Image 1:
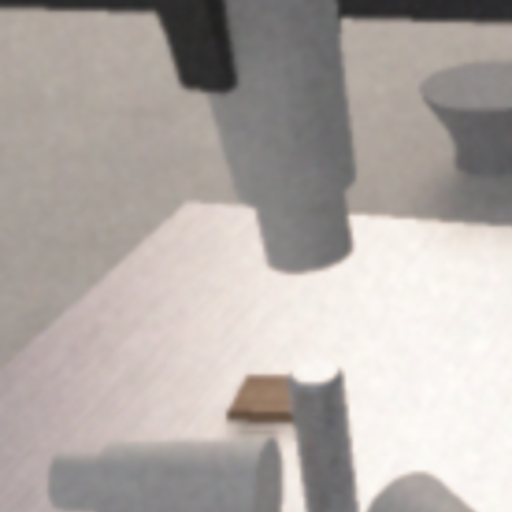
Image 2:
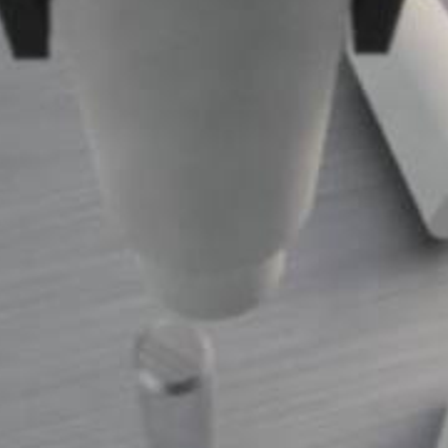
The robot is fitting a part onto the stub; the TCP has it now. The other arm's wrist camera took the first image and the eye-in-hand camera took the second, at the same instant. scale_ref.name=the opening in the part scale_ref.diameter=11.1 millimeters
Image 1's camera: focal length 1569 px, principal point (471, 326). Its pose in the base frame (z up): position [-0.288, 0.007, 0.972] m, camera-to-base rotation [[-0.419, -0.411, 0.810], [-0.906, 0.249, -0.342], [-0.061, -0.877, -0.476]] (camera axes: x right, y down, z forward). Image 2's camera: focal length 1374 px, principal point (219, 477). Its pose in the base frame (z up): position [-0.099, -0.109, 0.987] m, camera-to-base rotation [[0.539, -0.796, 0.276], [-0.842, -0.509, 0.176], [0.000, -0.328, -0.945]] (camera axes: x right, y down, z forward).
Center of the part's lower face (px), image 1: (310, 255)
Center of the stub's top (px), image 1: (315, 371)
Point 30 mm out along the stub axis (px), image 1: (297, 226)
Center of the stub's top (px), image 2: (172, 353)
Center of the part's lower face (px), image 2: (210, 259)
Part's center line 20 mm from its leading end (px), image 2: (207, 148)
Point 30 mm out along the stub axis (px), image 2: (163, 237)
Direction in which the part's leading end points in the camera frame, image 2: [0.01, 0.41, 0.91]
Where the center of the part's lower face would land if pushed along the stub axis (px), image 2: (211, 339)
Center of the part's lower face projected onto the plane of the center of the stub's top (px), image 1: (323, 357)
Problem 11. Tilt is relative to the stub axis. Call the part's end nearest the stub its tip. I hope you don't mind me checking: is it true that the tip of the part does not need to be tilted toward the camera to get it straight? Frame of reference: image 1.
Yes
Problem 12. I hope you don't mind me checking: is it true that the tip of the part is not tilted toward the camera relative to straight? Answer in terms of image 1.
No
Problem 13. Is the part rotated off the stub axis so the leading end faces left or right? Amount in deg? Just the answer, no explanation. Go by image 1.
4.1° right
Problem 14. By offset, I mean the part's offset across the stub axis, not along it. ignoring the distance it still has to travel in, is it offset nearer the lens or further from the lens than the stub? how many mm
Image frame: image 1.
further from the lens, 5.0 mm
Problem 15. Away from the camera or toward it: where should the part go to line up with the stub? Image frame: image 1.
Toward it
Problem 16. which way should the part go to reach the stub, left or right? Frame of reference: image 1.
left
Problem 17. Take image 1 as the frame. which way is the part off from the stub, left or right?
right
